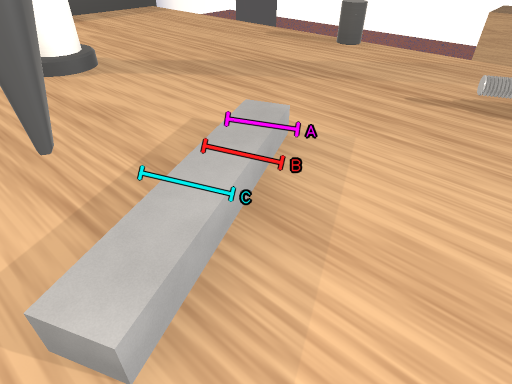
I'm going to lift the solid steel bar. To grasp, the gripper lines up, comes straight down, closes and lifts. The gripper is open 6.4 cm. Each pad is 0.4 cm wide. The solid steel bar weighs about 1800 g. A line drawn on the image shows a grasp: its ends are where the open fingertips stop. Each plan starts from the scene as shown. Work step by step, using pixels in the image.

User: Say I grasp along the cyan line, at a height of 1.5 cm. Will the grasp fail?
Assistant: Open fingertips: [141, 172] and [232, 194]
Way in: a finger hits the solid steel bar at [231, 181].
Answer: Yes.

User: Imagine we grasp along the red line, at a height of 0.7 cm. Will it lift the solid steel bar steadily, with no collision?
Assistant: Open fingertips: [204, 145] and [281, 162]
Way in: clear.
The fingers overlap it by 1.9 cm from their tips.
Width at the pads: 3.9 cm
Once gripped, the pads press on it head-on.
Weight: about 1800 g
Center of mass: [211, 185], 5.3 cm horizontally from the middle of where it's gripped
That's more twist than the pads can resist.
Answer: No
